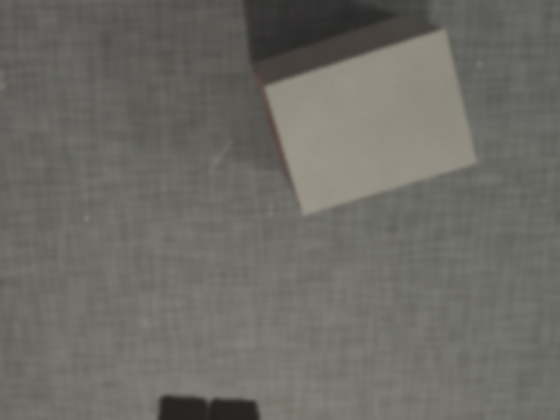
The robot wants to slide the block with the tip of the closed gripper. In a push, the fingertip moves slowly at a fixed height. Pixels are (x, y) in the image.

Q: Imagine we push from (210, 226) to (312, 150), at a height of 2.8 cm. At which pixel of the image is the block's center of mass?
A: (354, 109)

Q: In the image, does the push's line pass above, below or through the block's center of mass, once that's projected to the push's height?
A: Through it

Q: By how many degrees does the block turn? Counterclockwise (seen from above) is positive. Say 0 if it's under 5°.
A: 0
